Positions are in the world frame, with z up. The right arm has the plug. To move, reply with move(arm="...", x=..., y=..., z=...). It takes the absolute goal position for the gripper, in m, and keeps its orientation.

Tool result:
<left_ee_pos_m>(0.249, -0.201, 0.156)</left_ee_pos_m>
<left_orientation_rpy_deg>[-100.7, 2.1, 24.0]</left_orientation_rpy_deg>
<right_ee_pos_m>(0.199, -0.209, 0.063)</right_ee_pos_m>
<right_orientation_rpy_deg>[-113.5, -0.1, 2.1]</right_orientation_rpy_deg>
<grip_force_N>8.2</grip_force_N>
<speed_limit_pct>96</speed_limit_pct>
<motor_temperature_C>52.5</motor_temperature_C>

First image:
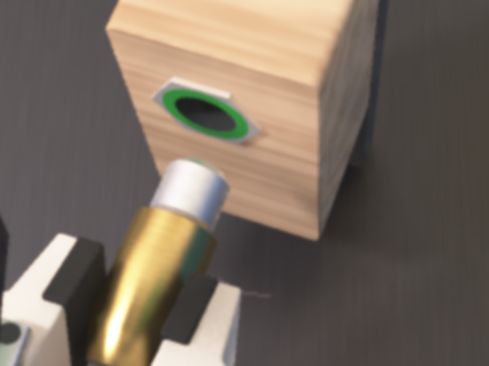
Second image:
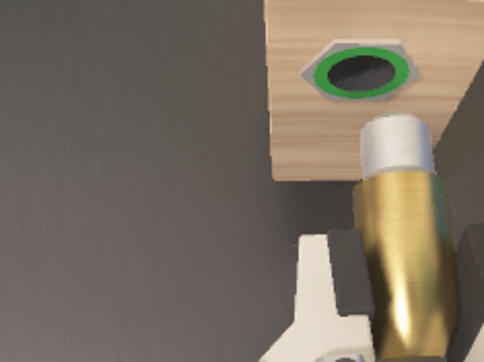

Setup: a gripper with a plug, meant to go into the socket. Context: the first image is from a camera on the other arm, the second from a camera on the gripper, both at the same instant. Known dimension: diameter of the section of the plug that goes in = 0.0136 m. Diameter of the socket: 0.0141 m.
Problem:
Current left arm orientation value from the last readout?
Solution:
[-100.7, 2.1, 24.0]
